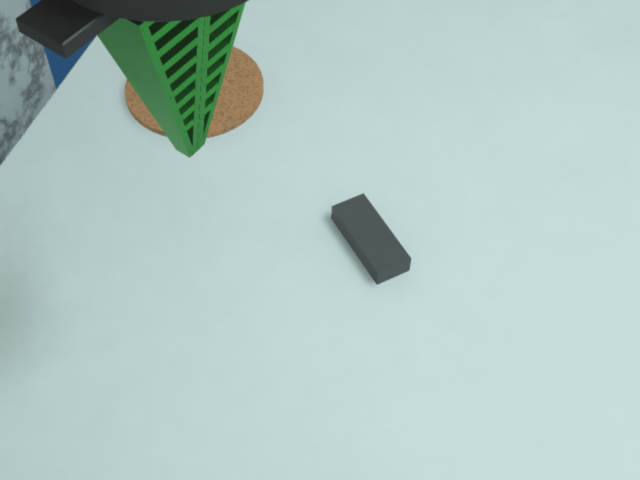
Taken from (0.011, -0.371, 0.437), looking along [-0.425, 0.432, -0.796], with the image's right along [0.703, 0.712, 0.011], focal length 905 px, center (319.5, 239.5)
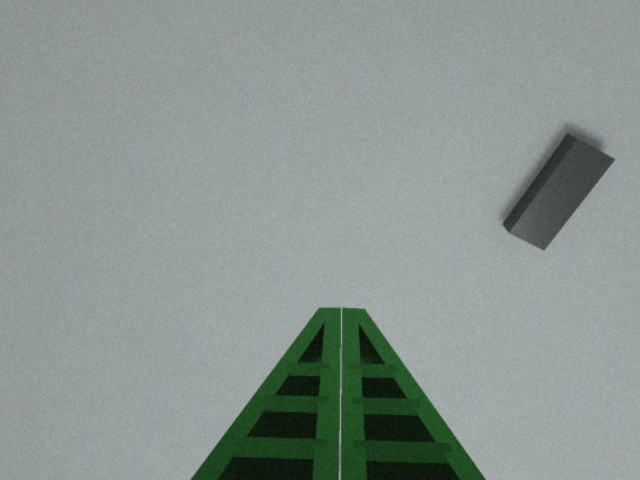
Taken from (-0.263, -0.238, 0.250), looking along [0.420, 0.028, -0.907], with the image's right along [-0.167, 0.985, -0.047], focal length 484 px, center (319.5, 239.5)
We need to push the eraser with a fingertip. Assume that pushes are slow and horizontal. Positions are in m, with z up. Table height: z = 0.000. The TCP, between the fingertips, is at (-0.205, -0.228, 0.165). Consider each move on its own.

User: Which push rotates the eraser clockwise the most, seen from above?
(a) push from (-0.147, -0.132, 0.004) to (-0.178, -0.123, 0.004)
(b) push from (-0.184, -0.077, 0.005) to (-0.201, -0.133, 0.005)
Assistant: (b)

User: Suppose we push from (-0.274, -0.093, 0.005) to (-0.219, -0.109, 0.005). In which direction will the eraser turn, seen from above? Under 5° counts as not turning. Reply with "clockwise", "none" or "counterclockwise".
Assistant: none

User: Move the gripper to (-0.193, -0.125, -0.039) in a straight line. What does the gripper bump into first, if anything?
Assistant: The table

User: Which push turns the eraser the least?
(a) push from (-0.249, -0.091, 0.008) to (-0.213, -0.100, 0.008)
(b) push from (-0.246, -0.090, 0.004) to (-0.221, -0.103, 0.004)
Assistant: (b)
